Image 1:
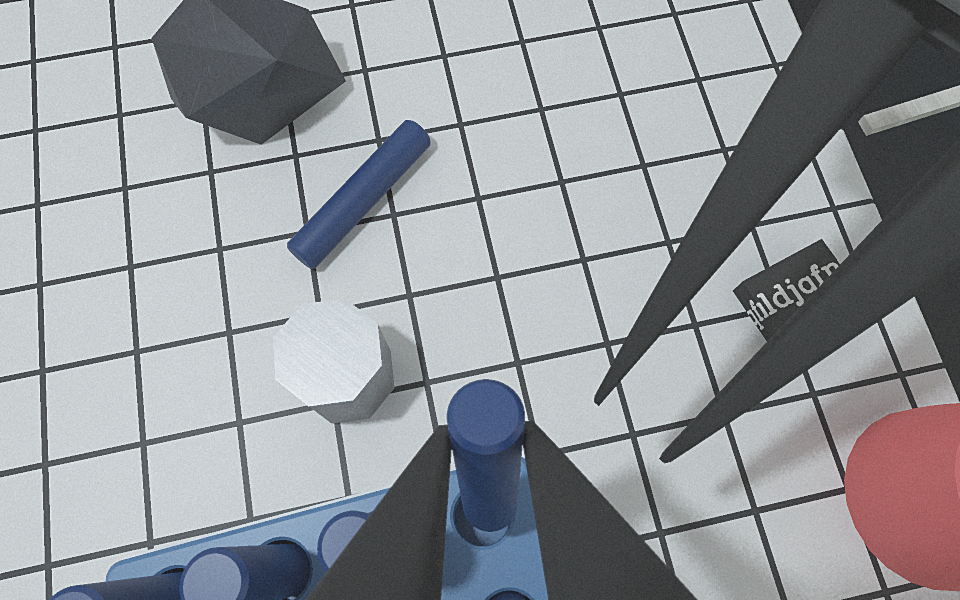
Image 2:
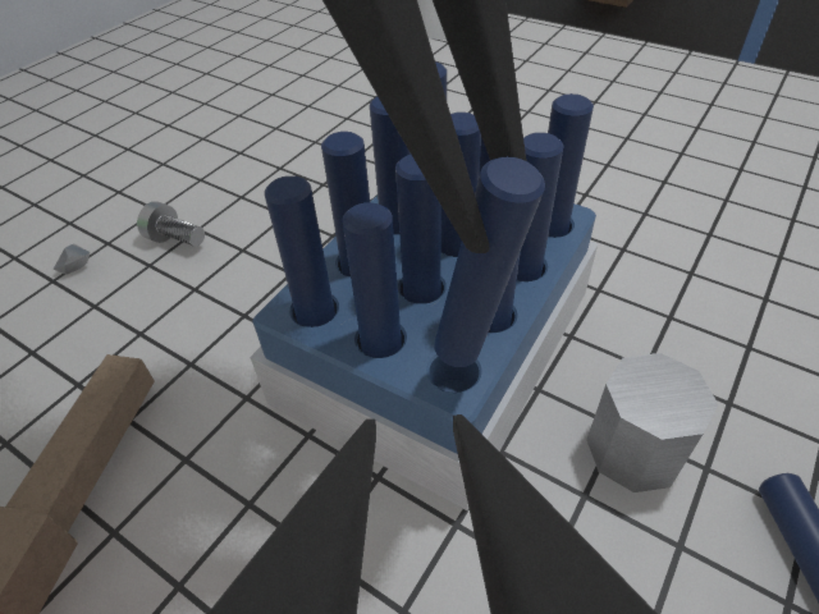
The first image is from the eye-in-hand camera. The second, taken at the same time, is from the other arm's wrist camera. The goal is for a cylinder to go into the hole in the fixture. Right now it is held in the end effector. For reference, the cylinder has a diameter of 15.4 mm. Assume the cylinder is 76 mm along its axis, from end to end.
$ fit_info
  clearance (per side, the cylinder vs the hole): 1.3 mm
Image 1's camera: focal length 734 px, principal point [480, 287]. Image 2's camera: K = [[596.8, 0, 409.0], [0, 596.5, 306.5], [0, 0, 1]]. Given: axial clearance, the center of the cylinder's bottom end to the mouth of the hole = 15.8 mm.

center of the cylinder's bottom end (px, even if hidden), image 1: [489, 504]
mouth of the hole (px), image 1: [482, 515]
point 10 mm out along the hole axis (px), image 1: [482, 514]
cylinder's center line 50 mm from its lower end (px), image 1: [487, 452]
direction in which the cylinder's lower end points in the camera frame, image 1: [0.02, 0.49, 0.87]
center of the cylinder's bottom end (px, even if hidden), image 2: [456, 349]
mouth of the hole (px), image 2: [454, 370]
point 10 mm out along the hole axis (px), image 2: [454, 352]
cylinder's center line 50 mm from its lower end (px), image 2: [489, 249]
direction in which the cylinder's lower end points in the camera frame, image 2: [-0.11, 0.59, 0.80]
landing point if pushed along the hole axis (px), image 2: [455, 377]
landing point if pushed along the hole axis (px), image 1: [489, 506]

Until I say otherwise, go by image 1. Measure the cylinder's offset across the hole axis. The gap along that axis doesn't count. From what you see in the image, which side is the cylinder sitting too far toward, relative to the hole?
The right

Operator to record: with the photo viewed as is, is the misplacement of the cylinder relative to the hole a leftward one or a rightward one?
Rightward

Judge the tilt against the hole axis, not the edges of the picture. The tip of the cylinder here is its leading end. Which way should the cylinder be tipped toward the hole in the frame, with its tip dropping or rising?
rising

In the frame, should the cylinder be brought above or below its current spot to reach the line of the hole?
Below
